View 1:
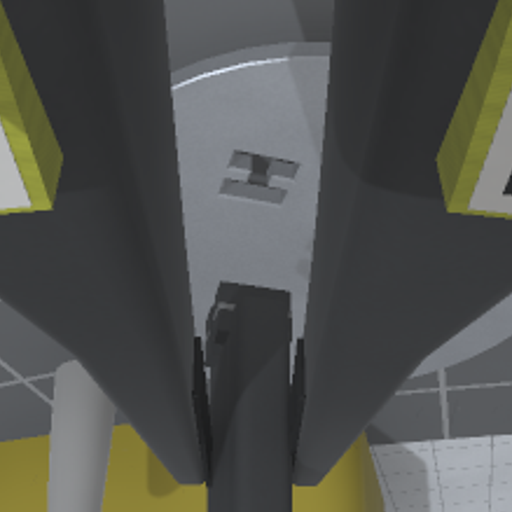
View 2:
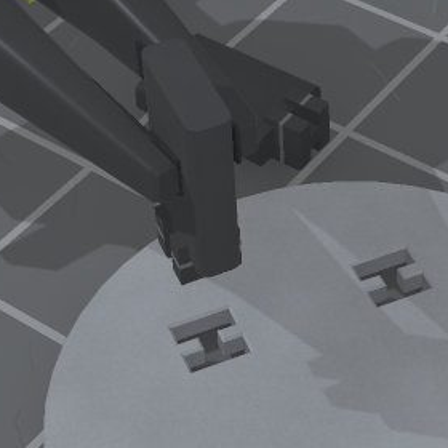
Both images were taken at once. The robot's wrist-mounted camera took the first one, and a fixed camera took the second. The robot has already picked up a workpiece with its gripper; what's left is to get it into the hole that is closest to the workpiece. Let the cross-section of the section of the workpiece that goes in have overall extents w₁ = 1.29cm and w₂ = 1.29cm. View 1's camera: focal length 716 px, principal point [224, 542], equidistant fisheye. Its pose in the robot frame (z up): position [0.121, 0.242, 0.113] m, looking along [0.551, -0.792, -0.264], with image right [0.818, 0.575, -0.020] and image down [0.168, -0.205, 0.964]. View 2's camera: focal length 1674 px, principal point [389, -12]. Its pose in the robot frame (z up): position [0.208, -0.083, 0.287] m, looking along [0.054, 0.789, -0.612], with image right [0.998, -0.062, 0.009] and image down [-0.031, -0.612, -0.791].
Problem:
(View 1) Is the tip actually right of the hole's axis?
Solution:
no

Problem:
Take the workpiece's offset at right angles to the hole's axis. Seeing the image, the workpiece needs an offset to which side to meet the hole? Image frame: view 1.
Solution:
The right

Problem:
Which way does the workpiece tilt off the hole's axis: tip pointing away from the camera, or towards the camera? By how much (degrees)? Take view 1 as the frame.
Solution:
0°

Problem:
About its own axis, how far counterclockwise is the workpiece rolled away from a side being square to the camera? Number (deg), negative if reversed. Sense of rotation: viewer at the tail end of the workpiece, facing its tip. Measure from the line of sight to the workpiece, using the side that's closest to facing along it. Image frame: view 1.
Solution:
-13

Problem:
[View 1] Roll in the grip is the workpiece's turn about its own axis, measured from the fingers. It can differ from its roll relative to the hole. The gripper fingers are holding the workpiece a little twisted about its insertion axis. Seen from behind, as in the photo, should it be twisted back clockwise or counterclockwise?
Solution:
Counterclockwise

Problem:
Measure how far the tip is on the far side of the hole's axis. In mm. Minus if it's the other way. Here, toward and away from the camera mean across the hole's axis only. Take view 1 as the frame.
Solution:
+2.7

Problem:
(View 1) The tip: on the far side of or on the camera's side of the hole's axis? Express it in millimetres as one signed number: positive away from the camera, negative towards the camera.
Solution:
+2.7

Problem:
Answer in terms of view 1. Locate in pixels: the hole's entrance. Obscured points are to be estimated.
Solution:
[259, 180]

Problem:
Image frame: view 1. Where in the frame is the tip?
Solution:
[247, 304]

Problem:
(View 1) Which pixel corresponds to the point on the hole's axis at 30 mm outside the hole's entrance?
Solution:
[260, 297]

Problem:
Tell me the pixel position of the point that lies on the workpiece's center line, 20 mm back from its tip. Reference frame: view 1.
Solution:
[246, 400]

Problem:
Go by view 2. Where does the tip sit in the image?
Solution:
[200, 254]

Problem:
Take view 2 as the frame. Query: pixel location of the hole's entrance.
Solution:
[210, 338]

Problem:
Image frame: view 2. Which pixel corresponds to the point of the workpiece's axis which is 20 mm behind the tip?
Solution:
[193, 183]

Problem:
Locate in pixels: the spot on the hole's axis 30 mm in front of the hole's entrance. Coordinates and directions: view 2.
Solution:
[202, 240]

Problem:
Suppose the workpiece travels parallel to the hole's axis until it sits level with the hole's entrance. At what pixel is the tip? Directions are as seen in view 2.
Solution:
[208, 351]

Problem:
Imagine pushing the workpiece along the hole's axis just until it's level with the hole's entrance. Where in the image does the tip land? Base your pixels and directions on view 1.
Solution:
[247, 189]
